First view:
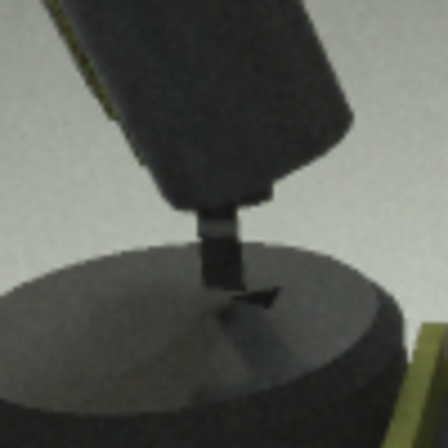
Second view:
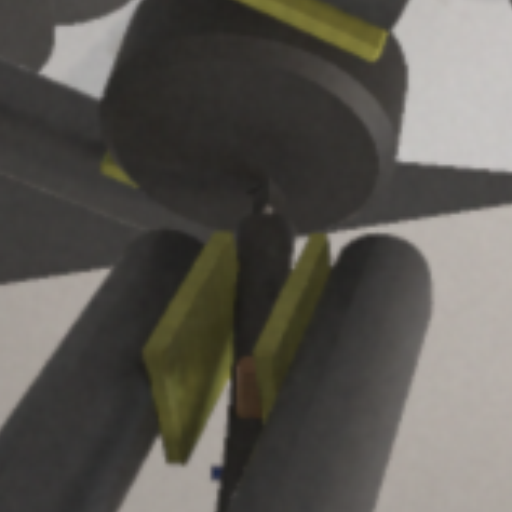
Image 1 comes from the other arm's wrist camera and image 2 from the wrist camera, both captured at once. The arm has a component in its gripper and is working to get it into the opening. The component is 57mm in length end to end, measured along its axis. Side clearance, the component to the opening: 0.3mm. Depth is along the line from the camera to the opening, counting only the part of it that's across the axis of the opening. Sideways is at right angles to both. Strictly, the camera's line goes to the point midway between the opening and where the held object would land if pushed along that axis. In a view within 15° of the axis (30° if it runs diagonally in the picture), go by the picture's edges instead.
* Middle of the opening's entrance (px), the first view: [260, 297]
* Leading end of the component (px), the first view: [231, 286]
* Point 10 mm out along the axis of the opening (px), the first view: [248, 184]
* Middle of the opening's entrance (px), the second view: [265, 192]
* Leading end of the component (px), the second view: [269, 188]
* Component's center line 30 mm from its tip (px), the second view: [254, 387]
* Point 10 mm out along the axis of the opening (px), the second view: [250, 252]
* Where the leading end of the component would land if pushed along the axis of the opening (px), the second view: [271, 182]
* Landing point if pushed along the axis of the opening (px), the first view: [232, 297]
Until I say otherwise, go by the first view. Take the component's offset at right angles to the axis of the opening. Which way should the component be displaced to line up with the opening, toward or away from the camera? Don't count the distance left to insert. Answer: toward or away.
toward
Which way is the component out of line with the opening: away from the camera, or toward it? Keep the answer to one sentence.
It is out of line away from the camera.
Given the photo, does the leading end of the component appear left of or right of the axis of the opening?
Left
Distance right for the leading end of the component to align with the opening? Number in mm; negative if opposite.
2
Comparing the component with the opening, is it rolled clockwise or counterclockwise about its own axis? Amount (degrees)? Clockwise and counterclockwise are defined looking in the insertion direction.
Counterclockwise, 17 degrees
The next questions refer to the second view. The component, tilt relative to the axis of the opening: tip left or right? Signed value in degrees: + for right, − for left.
-6
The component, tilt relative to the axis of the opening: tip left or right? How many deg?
Left, 6 degrees
